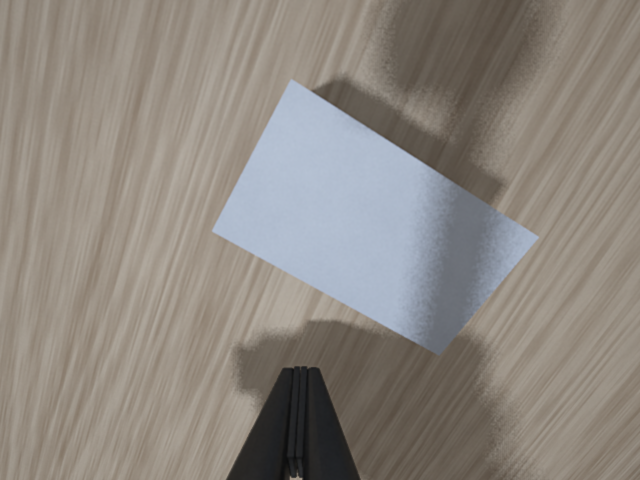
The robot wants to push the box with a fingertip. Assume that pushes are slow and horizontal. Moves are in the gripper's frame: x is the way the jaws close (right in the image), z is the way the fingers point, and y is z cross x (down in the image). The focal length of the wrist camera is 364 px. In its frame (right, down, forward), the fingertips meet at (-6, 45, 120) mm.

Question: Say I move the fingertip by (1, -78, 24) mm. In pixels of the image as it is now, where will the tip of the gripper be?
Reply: (292, 113)

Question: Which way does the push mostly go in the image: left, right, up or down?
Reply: up

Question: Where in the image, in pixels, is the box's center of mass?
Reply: (364, 208)

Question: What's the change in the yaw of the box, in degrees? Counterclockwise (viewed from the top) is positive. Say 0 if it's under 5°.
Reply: -44
